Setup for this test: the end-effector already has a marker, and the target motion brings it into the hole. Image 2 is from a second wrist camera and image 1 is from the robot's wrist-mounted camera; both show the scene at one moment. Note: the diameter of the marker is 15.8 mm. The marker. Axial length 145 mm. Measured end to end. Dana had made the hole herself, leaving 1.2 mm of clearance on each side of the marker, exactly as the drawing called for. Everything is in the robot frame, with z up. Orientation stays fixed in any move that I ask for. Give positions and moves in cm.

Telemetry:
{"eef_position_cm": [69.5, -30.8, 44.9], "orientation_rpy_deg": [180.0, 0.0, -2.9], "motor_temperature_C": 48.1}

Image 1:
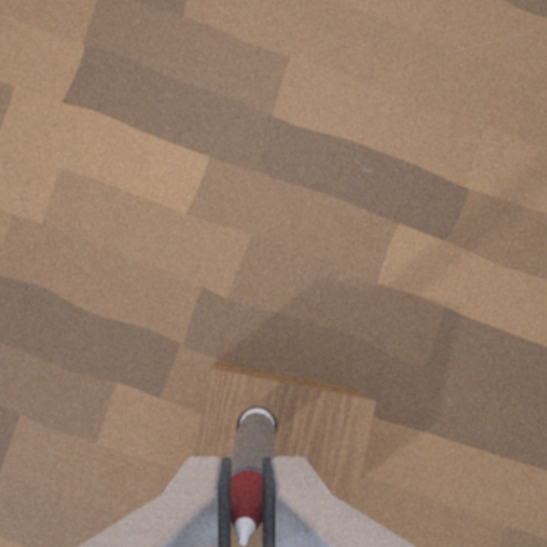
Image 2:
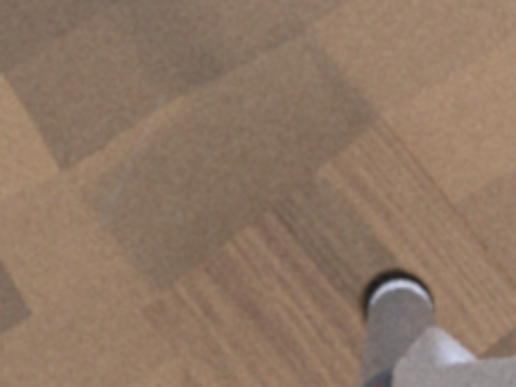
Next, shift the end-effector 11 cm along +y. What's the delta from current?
[0.0, 11.0, 0.0]

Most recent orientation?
[180.0, 0.0, -2.9]
